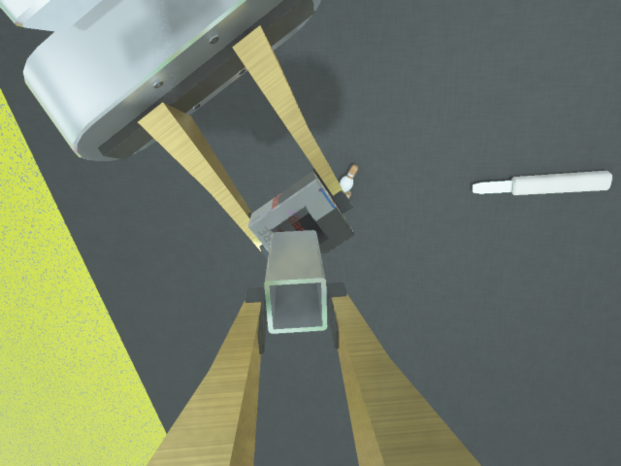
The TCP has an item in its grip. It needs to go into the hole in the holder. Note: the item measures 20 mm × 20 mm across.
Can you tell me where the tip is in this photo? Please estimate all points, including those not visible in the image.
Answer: [295, 252]
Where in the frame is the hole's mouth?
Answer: [299, 235]
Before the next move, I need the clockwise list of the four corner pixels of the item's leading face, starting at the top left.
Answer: [271, 232], [316, 230], [317, 270], [274, 273]
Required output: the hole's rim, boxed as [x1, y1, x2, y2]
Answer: [270, 207, 328, 261]
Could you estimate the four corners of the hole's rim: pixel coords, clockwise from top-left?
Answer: [270, 230], [304, 207], [328, 239], [294, 261]
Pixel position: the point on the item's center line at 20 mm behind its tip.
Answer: [295, 271]
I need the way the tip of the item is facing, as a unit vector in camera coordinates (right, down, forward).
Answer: [-0.05, -0.34, 0.94]
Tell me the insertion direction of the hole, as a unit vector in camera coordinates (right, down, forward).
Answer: [-0.06, -0.34, 0.94]
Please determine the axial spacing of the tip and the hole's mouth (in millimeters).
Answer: 16.6
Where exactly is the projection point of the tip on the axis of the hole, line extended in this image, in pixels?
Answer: [301, 247]
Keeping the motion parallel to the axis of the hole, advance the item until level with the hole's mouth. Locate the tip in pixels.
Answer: [294, 239]
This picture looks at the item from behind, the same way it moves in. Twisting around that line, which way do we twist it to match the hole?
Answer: Counterclockwise.
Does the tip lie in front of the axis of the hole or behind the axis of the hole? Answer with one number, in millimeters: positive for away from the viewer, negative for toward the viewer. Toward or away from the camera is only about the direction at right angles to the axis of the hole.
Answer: 2.0
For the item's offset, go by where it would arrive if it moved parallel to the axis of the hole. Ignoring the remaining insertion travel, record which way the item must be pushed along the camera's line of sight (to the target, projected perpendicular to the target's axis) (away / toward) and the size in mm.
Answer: Toward, 2.0 mm
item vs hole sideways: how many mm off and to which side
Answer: 2.8 mm, left
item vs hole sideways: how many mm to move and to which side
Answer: 2.8 mm, right
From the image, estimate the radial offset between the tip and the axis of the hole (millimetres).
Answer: 3.5
